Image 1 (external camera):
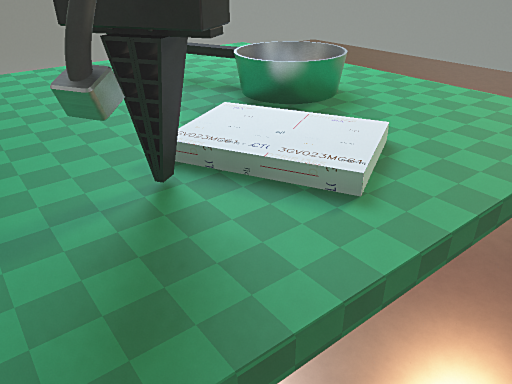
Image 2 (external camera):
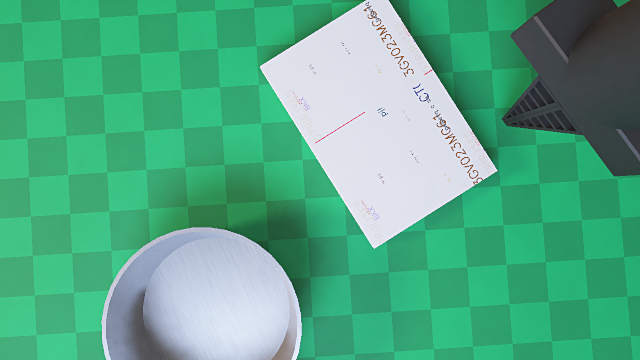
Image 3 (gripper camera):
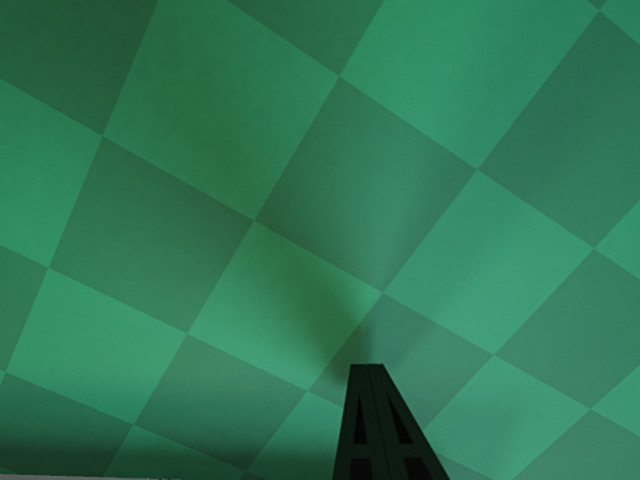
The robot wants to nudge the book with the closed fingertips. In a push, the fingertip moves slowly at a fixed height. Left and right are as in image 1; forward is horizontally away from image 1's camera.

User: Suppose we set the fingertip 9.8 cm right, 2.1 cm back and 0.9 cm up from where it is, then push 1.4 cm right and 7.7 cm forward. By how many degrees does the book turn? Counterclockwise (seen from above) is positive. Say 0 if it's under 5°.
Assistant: 9
